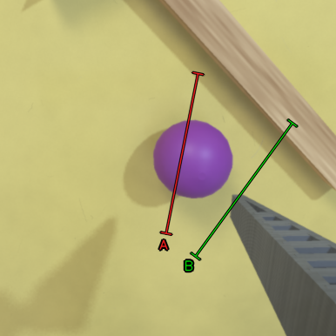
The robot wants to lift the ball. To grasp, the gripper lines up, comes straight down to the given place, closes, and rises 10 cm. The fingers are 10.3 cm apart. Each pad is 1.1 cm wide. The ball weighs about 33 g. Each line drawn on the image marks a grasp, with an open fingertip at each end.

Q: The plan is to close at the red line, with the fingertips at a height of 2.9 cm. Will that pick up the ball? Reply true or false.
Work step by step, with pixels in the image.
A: Open fingertips: (166, 233) and (198, 73)
Way in: clear.
The fingers overlap it by 1.8 cm from their tips.
Width at the pads: 4.4 cm
Once gripped, the pads press on it about 15° from head-on.
Weight: about 33 g
Center of mass: (191, 158), 0.8 cm horizontally from the middle of where it's gripped
The pads can hold that.
Answer: true
